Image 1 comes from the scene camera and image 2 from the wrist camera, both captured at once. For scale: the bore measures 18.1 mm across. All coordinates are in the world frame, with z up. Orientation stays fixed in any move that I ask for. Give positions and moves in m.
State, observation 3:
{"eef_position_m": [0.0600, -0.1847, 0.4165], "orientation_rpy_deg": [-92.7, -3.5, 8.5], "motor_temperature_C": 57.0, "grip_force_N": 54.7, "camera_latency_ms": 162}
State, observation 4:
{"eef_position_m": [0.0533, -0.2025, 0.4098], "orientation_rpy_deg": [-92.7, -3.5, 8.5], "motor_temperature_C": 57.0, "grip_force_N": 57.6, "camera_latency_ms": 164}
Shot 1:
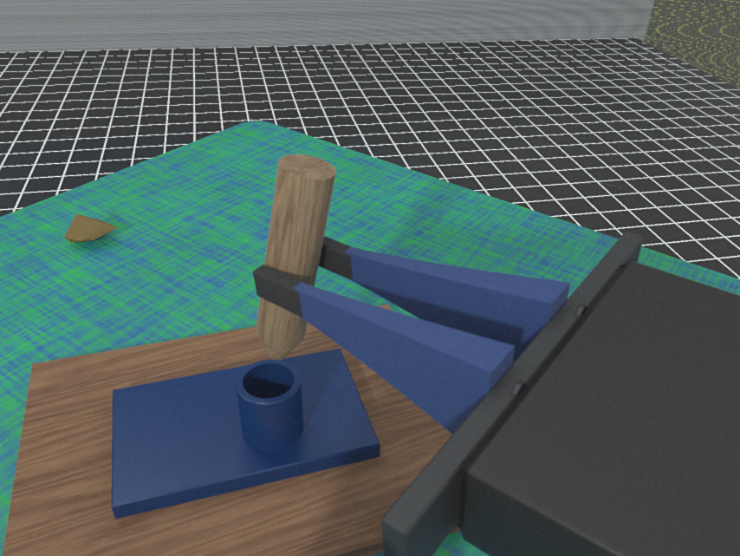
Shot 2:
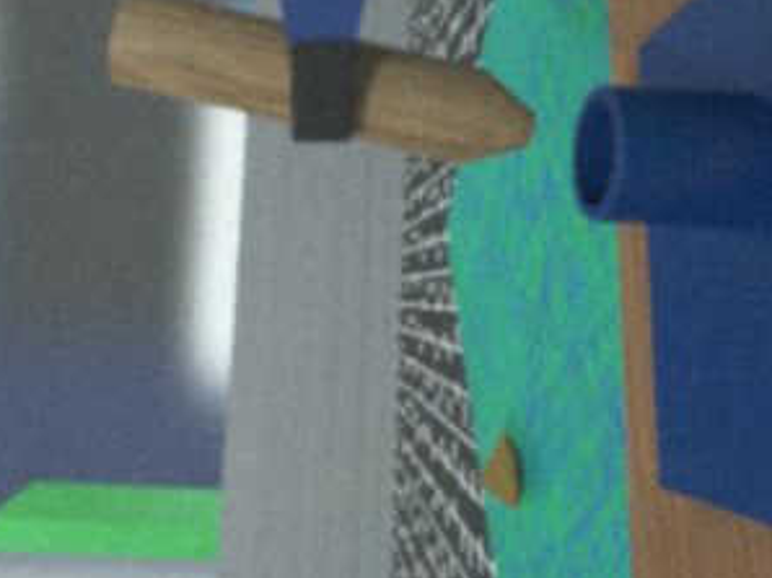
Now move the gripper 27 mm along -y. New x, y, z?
[0.0533, -0.2295, 0.4098]

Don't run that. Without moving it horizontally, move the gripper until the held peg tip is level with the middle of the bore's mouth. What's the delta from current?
[0.0000, 0.0000, -0.0103]
